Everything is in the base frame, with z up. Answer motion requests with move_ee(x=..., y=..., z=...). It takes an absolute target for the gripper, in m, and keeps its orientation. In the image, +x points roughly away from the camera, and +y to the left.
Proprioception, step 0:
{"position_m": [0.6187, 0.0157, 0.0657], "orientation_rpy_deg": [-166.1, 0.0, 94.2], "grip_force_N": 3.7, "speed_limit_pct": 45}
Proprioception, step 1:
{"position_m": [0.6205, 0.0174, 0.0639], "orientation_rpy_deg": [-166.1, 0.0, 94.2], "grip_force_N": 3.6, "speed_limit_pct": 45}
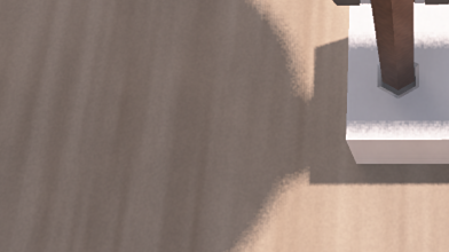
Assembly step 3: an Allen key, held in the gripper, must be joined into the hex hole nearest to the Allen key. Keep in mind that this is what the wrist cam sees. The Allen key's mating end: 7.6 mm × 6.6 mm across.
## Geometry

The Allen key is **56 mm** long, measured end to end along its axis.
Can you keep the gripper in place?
move_ee(x=0.6205, y=0.0174, z=0.0639)

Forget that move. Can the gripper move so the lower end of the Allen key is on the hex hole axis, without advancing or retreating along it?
move_ee(x=0.6205, y=0.0175, z=0.0639)

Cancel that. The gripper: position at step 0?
[0.6187, 0.0157, 0.0657]
